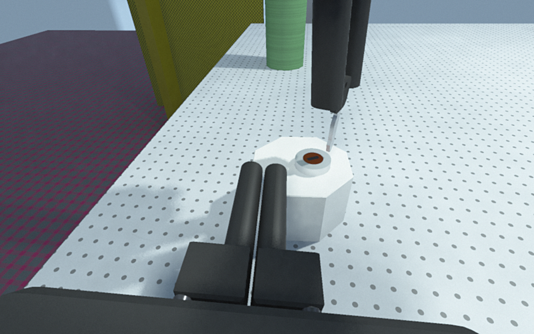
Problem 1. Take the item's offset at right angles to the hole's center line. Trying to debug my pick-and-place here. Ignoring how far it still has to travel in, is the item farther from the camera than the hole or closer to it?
Farther
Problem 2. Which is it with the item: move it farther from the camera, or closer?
Move it closer to the camera, 3.3 mm.
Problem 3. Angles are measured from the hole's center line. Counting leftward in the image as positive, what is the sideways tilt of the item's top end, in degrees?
-3.5°
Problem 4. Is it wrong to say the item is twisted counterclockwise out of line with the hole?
No
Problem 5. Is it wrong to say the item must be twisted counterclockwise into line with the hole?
Yes
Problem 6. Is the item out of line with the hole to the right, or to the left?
right
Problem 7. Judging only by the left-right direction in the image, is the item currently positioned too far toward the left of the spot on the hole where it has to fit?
No
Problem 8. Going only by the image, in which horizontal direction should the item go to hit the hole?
Leftward
